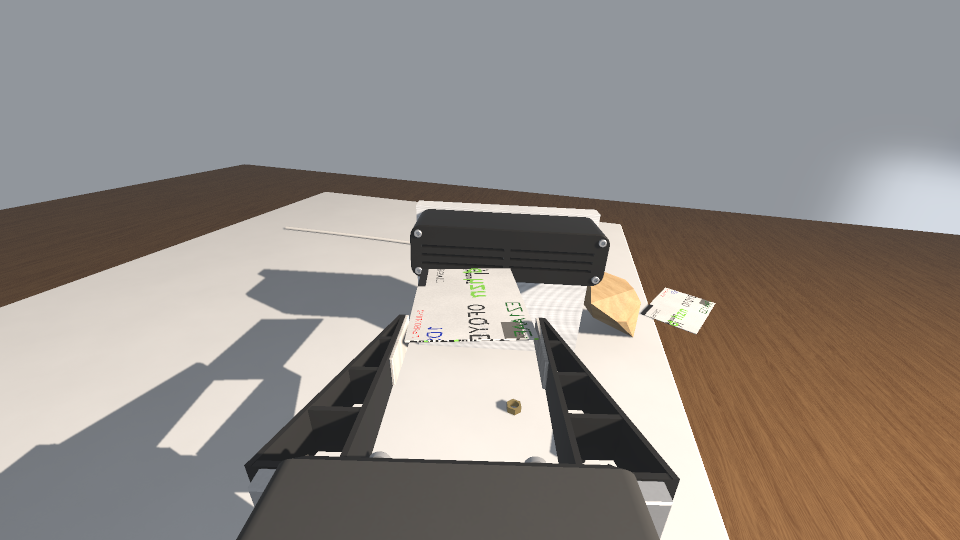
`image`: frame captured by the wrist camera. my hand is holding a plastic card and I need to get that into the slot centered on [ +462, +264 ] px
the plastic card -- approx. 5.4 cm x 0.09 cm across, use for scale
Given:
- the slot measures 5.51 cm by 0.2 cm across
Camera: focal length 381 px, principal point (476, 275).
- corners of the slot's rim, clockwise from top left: (422, 261), (502, 265), (502, 268), (422, 263)
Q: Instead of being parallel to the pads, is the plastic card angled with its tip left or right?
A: left
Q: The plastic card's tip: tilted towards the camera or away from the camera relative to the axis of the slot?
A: away
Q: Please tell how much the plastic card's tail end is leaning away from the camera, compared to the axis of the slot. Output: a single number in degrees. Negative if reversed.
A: -5
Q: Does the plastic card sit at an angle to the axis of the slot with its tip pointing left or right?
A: left
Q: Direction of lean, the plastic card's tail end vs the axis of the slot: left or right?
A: right
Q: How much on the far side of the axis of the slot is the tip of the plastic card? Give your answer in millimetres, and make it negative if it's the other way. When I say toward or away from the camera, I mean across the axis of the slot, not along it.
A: -7.3
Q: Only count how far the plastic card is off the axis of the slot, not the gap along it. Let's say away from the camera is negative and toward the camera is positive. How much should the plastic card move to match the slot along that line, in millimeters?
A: -7.3 mm
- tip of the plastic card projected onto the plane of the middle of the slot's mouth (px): (467, 255)
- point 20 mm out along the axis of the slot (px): (460, 277)
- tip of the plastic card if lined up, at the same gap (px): (459, 279)
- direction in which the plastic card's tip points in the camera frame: [-0.05, -0.35, 0.94]
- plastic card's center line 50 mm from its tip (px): (469, 303)
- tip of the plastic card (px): (466, 269)
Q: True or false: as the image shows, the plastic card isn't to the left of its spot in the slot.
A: True
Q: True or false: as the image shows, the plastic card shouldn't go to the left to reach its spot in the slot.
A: False
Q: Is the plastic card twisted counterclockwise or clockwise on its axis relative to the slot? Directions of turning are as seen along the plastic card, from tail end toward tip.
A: counterclockwise
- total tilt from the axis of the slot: 7°
